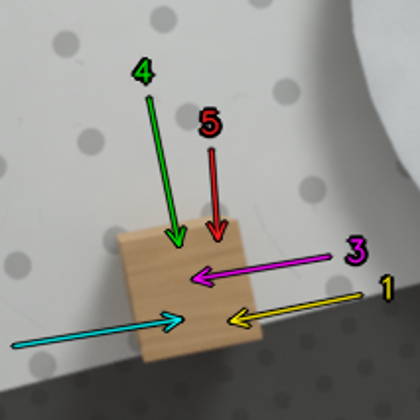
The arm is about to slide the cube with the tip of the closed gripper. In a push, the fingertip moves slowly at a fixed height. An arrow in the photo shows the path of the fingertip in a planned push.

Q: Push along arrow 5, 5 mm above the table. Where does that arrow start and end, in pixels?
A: From (211, 150) to (218, 238)

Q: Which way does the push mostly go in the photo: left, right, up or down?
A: down

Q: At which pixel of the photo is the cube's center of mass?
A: (184, 283)

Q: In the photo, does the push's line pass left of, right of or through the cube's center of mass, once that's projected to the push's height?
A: Right of it

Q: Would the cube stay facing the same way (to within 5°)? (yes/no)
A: no
